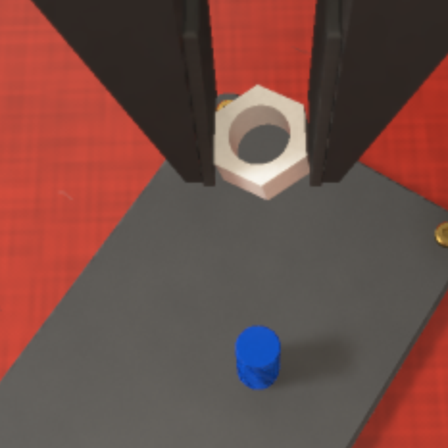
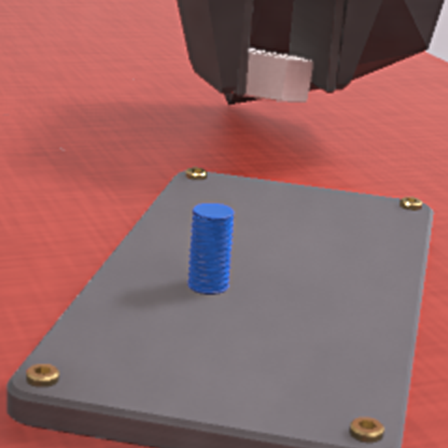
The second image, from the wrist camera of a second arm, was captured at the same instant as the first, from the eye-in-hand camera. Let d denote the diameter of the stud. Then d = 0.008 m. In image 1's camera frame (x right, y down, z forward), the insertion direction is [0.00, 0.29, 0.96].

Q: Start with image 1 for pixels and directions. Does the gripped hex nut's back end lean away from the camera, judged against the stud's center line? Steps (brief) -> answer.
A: Lower end at [266, 152]
10 mm back along its center line: [255, 125]
If it were straight, that would be at [266, 115]
The difference has a component of 9.4 px towards the camera
At about 6.5 px/mm, that's 9.4 / 6.5 = 1.4 mm
Its back end leans asin(1.4 / 10) = 8° that way, so its lower end points away from the camera
Final answer: no
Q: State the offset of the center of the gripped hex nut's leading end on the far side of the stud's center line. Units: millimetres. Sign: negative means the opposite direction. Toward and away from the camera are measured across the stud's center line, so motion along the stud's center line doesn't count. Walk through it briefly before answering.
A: Image 1: lower end at [266, 152], stud at [257, 346]
Image 2: lower end at [261, 95], stud at [213, 210]
Let g be the gap along the axis, d the offset away from image 1's camera, and s the offset to the right in image 1
s ≈ 1.4 mm
In image 1 it looks 28.4 mm out along the axis: 0.29 g + 0.96 d - 0.02 s = 28.4
In image 2 it looks 18.9 mm out along the axis: 0.93 g - 0.33 d - 0.13 s = 18.9
Solving: g = 28.0 mm, d = 21.1 mm
Final answer: 21.1
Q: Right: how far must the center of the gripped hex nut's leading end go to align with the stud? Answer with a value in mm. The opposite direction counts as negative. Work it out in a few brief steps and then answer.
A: Lower end at [266, 152], stud at [257, 346]
Gap along the axis ≈ 28.1 mm
Pushed straight on, it lands at [265, 232]
Its miss has a component of 7.8 px right
Scale that way ≈ 5.73 px/mm
Offset = 7.8 / 5.73 = 1.4 mm
Final answer: -1.4
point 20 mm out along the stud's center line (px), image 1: [257, 307]
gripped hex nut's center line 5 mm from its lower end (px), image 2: [266, 64]
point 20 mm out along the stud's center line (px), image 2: [220, 106]
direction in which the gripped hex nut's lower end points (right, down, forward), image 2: [-0.16, 0.97, 0.16]
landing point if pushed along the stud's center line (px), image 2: [248, 255]
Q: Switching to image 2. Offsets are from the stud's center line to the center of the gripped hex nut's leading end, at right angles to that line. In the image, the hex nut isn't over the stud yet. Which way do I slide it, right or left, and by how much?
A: Left, 6.8 mm
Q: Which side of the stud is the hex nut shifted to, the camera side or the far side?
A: The camera side, 20.2 mm.
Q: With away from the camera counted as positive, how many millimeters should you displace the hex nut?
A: 20.2 mm
